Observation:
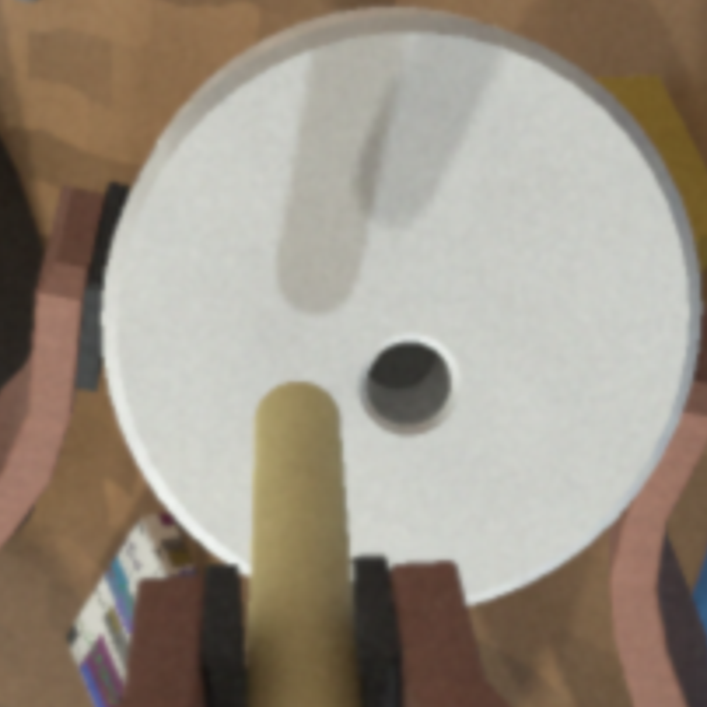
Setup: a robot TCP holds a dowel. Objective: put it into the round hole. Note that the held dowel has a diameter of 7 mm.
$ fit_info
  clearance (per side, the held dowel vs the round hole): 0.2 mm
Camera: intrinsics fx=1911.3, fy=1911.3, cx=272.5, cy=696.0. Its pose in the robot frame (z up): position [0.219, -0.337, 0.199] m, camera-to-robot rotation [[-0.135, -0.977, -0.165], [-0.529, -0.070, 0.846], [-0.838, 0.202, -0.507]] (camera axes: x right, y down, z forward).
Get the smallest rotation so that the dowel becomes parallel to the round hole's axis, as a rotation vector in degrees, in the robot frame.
[2, 5, 8]

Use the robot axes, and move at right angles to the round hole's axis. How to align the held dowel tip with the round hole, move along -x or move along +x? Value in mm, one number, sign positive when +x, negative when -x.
0

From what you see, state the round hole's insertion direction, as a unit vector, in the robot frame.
[0.21, 0.82, -0.54]

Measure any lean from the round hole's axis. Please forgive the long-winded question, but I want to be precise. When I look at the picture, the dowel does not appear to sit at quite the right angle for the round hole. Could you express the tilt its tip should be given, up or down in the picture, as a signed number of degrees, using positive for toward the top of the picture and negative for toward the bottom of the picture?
-9.1°

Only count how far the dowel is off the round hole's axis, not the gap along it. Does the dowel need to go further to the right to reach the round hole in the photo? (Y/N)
Y

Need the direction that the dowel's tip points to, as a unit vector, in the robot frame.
[0.36, 0.76, -0.54]

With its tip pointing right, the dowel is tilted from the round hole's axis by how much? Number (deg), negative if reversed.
0.5

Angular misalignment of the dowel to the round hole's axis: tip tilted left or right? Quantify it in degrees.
0.5° right
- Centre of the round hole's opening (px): [409, 385]
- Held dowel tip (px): [297, 421]
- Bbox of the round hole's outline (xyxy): [366, 342, 452, 427]
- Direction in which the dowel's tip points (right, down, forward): [0.00, -0.51, 0.86]
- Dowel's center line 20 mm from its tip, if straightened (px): [302, 487]
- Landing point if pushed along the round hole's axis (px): [295, 396]
